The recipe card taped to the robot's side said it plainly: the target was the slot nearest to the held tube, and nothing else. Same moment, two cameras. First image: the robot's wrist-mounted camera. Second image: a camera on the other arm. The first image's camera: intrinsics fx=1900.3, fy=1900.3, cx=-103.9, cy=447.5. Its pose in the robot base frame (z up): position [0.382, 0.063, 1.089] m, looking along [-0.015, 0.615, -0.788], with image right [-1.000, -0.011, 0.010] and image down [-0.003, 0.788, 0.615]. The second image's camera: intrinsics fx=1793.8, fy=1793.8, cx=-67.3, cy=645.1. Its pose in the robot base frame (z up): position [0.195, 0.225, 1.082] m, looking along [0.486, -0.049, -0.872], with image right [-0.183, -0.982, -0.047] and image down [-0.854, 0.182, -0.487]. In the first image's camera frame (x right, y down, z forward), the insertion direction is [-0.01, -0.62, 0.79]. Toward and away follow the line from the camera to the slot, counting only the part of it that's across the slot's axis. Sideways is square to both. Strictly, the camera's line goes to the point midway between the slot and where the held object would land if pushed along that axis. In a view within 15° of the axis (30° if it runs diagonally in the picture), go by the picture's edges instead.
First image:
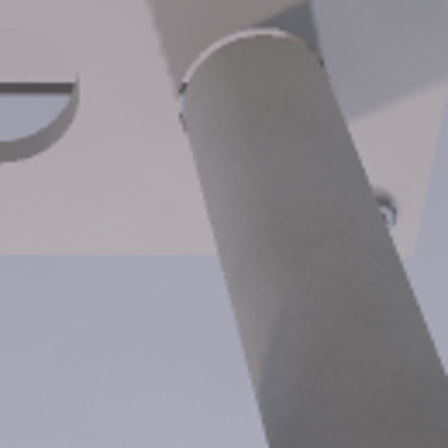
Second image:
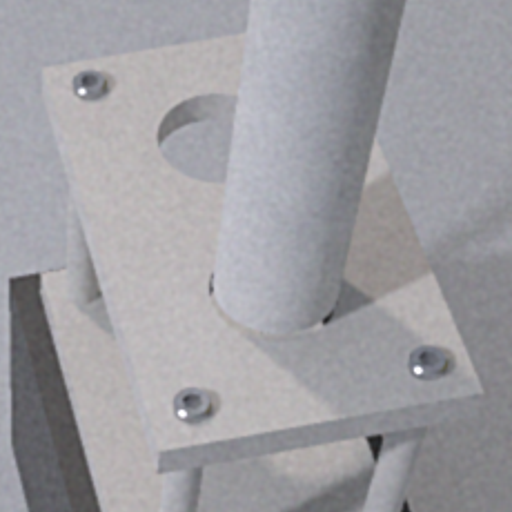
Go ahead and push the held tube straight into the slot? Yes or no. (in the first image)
Yes. It's lined up and straight, so guide it straight in.
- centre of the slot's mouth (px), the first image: [253, 98]
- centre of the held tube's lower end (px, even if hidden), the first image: [254, 97]
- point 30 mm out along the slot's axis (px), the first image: [301, 241]
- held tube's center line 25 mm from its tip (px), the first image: [292, 214]
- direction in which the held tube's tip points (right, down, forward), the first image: [0.00, -0.61, 0.79]
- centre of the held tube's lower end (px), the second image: [275, 289]
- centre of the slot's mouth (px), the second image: [273, 290]
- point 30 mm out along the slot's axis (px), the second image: [305, 118]
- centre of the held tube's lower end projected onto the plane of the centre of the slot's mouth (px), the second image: [274, 290]
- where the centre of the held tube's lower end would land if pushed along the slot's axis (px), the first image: [253, 97]
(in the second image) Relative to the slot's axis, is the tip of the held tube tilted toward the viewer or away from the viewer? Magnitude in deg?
0°
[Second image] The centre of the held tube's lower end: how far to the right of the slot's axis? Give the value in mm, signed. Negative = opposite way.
+0.1
